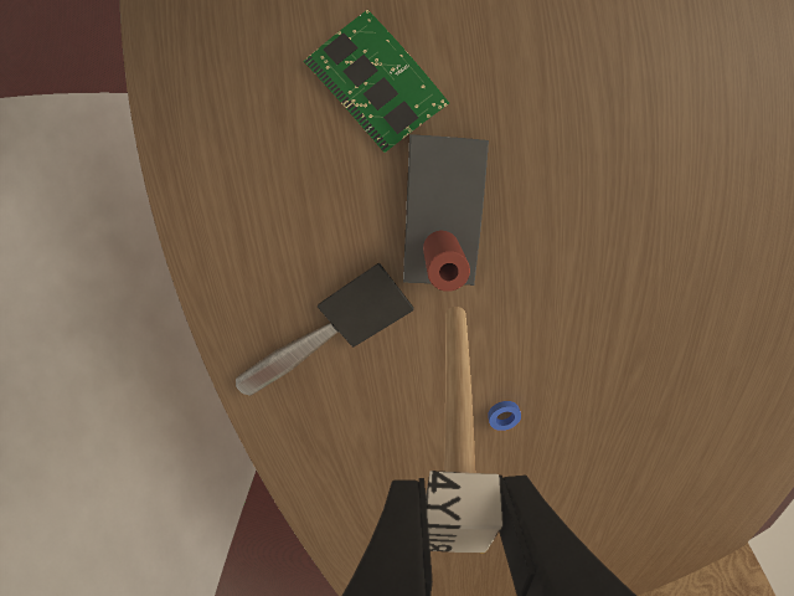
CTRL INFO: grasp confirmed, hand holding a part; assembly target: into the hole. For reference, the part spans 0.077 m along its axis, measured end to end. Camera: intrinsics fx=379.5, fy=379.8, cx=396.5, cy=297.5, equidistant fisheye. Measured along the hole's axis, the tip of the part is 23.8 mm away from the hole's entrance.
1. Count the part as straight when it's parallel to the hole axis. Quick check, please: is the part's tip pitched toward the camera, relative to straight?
Yes

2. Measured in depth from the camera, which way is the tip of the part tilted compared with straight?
Toward the camera
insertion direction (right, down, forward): [0.01, -0.43, 0.90]
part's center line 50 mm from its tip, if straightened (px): (481, 418)
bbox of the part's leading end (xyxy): [445, 306, 465, 323]

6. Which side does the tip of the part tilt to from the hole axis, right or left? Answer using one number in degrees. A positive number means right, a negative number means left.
7

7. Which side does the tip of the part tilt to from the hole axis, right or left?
right
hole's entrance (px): (448, 272)
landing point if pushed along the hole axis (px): (447, 286)

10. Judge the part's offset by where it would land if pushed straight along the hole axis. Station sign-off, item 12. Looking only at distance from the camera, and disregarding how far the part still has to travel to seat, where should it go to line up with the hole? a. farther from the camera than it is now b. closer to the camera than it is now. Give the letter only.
b

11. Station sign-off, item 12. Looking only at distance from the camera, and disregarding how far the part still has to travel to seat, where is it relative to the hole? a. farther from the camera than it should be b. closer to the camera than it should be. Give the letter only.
a
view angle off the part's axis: 34 degrees
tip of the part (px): (455, 315)
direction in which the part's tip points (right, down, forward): [0.10, -0.52, 0.85]
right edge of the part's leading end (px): (465, 312)

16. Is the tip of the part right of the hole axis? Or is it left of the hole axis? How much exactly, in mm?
left, 2.0 mm

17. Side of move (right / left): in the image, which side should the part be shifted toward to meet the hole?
Right
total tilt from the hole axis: 8 degrees
